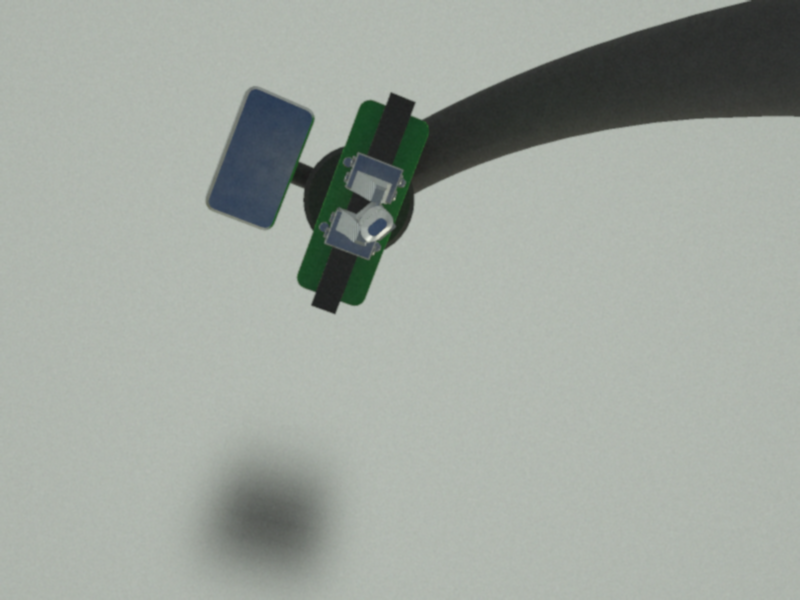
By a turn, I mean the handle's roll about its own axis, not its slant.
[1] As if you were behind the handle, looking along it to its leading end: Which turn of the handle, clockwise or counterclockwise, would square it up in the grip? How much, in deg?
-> Clockwise, 29°
